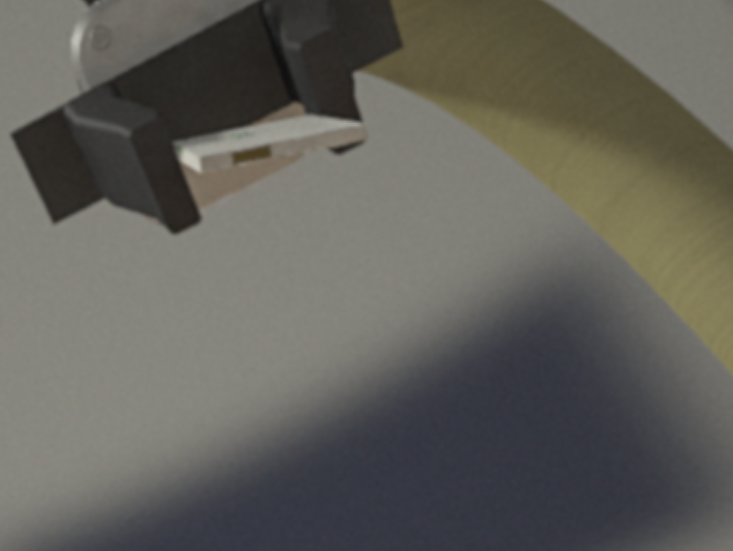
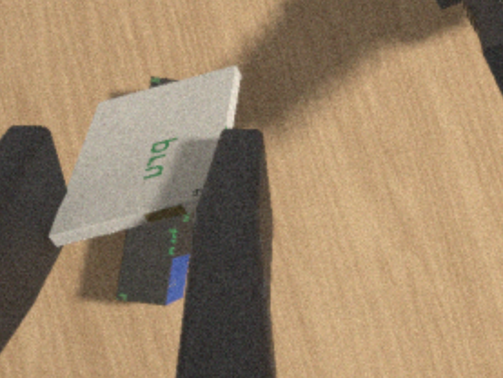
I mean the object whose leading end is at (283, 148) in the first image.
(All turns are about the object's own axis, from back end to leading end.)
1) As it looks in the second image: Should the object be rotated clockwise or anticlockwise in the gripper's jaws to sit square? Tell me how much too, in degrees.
15.4 deg clockwise
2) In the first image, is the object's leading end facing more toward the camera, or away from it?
Toward
